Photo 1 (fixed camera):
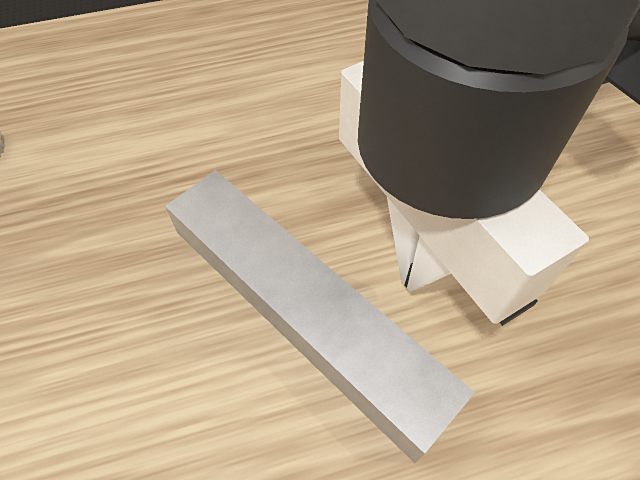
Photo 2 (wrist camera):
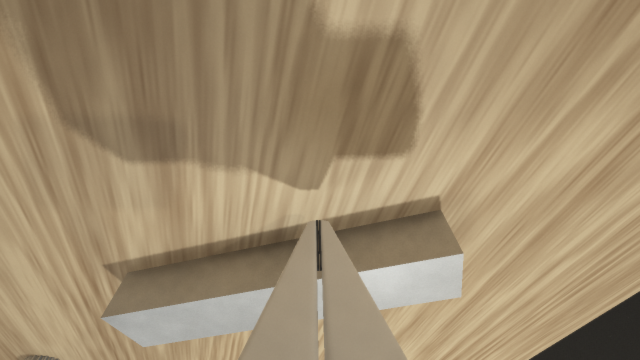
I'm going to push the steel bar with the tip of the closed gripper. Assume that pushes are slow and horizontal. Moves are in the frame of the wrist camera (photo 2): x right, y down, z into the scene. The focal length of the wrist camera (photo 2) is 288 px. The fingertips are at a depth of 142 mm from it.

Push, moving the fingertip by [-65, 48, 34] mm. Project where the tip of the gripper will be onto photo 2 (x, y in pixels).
[213, 291]

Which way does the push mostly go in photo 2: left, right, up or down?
left

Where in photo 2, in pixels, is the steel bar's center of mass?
[280, 283]

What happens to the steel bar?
It slides, and turns counterclockwise by about 10° (seen from above).
